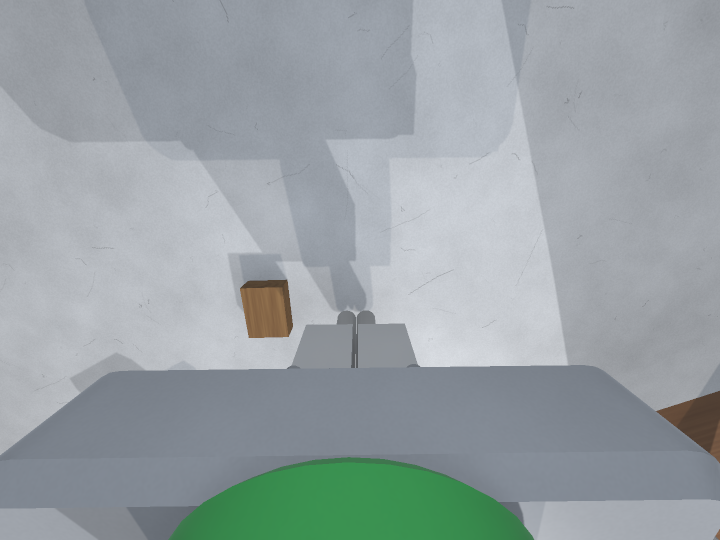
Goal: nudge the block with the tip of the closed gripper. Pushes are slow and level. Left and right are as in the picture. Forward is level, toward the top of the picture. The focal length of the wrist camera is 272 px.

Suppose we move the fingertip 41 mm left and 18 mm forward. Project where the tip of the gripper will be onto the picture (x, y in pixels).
(274, 289)

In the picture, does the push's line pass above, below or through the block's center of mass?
Above it

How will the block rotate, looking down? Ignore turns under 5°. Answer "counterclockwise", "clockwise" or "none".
counterclockwise

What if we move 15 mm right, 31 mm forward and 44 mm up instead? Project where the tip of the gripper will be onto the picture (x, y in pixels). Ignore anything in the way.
(401, 304)

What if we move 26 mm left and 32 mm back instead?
(310, 372)

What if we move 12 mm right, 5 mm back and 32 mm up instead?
(384, 370)
